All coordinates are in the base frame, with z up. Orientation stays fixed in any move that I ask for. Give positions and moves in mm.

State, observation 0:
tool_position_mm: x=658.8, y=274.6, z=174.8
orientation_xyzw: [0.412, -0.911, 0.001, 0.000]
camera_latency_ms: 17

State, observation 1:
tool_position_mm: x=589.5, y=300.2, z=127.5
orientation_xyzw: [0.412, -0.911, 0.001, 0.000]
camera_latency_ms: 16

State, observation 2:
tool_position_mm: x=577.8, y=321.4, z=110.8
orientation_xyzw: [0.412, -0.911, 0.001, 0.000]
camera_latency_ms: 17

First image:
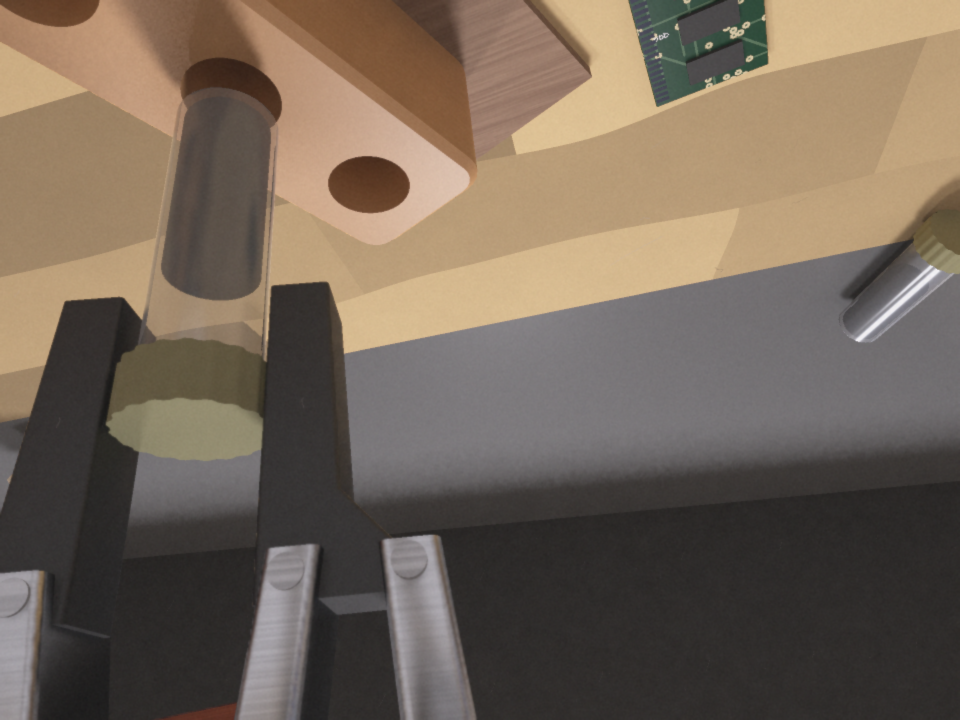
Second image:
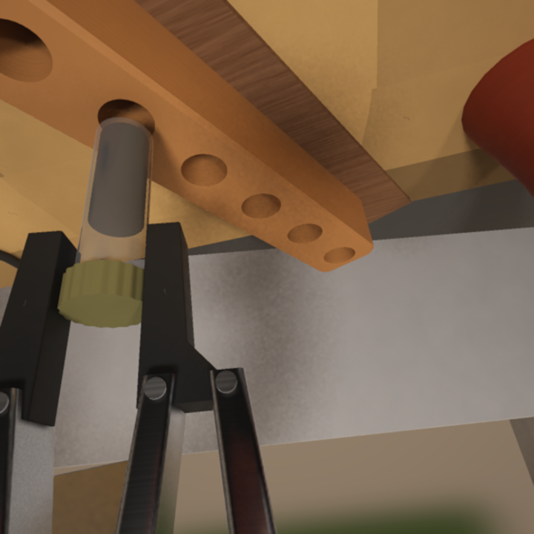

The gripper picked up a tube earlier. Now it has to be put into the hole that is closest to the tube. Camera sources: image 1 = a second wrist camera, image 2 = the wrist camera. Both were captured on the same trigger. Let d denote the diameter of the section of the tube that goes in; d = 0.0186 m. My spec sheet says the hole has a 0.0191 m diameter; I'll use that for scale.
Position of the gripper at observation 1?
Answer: x=589.5, y=300.2, z=127.5

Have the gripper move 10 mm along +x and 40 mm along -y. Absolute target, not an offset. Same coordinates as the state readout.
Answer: x=587.8, y=281.4, z=110.8

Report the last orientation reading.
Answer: [0.412, -0.911, 0.001, 0.000]
